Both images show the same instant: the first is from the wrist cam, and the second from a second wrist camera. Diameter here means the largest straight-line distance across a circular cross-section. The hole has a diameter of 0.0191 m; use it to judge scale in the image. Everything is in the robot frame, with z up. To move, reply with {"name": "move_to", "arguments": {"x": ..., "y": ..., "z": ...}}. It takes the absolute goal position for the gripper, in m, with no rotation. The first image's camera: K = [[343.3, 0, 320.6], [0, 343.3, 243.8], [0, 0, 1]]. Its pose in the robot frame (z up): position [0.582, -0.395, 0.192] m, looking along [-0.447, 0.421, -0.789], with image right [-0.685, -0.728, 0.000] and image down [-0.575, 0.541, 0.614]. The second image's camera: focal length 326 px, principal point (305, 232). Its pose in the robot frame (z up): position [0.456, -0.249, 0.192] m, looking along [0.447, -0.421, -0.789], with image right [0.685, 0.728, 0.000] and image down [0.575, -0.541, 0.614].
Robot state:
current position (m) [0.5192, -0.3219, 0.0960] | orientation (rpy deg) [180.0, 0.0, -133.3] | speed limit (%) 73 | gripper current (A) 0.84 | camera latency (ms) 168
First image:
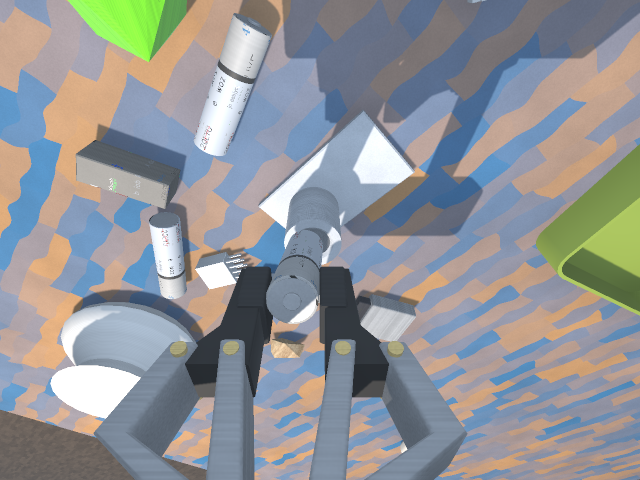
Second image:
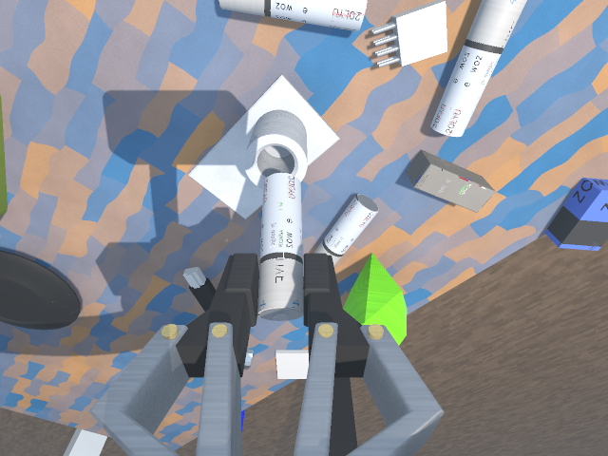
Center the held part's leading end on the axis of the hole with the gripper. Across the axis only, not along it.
{"name": "move_to", "arguments": {"x": 0.5126, "y": -0.3207, "z": 0.0960}}
